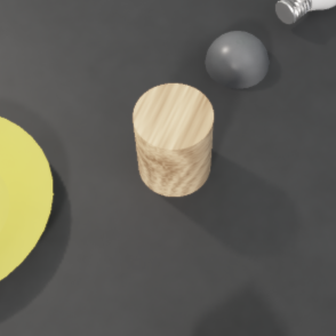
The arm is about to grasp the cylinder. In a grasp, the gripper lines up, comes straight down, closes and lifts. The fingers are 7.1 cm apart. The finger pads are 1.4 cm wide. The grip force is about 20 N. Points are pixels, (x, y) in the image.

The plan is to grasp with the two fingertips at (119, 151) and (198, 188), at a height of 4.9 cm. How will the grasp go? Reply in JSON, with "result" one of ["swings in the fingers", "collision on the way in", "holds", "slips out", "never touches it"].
{"result": "slips out"}
